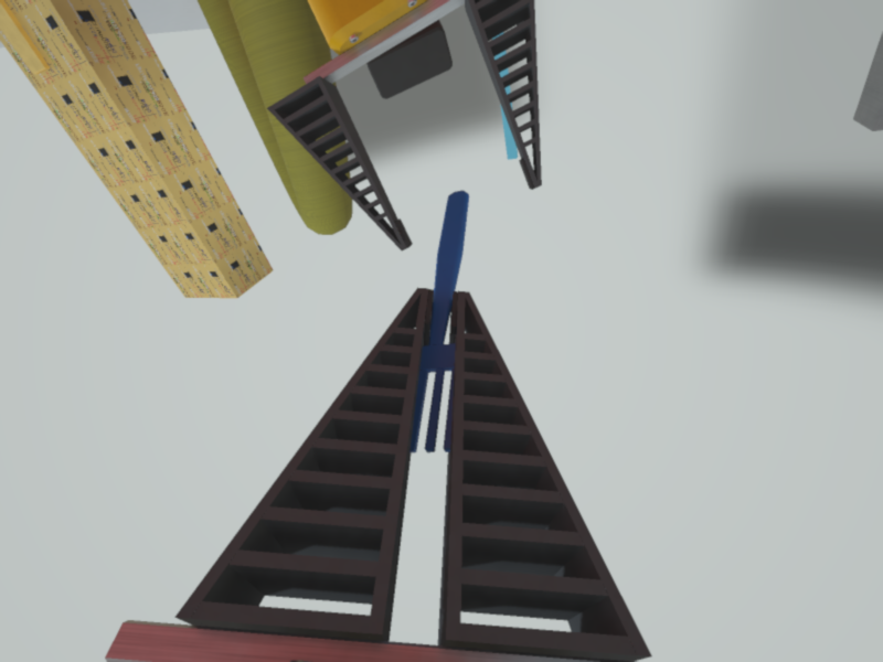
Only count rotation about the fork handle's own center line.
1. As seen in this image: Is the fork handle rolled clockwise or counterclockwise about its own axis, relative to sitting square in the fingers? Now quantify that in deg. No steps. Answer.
counterclockwise, 18°

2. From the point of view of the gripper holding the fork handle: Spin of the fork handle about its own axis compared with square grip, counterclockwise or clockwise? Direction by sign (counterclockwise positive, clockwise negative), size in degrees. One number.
18
